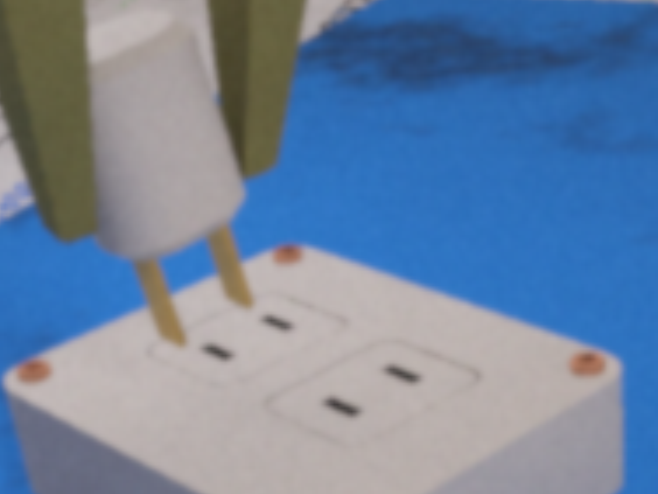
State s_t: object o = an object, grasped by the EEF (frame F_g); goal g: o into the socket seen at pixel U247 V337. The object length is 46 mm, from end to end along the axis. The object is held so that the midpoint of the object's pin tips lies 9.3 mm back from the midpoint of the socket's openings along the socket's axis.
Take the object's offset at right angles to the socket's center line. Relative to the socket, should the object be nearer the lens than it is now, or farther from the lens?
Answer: Farther
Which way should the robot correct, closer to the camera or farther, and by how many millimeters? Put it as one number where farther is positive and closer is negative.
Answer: +12.0 mm
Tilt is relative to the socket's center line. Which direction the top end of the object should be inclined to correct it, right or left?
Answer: It should be inclined to the right.
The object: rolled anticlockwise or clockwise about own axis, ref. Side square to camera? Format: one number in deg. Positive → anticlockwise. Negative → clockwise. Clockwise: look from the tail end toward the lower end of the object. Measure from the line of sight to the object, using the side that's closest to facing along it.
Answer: 23.5
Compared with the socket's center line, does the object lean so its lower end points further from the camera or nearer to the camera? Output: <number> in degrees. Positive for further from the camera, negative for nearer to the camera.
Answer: 2.1
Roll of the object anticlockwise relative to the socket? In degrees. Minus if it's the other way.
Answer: -6.2
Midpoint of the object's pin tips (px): (208, 322)
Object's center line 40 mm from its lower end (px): (123, 79)
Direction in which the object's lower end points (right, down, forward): [0.23, 0.78, 0.58]
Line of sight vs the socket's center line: 64.0°
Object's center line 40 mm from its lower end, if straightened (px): (162, 67)
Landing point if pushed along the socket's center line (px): (217, 376)
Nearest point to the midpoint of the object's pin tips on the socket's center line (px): (239, 285)
